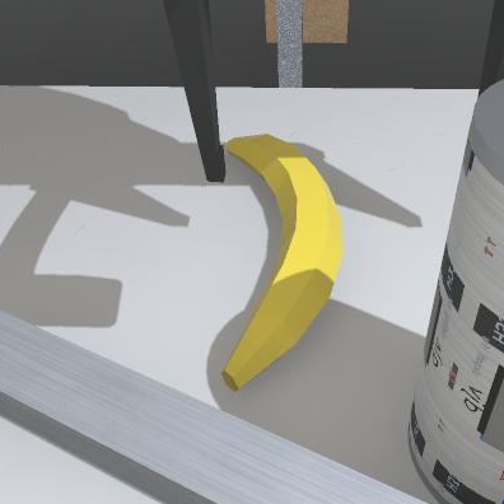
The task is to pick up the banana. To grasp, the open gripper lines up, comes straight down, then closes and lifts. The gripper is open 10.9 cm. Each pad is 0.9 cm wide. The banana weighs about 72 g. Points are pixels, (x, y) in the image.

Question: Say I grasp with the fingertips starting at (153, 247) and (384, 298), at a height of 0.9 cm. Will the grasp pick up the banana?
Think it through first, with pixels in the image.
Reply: Way in: clear.
The fingers overlap it by 1.5 cm from their tips.
Width at the pads: 2.7 cm
Once gripped, the pads press on it head-on.
Weight: about 72 g
Center of mass: (292, 220), 4.1 cm horizontally from the middle of where it's gripped
The pads can hold that.
Answer: Yes.
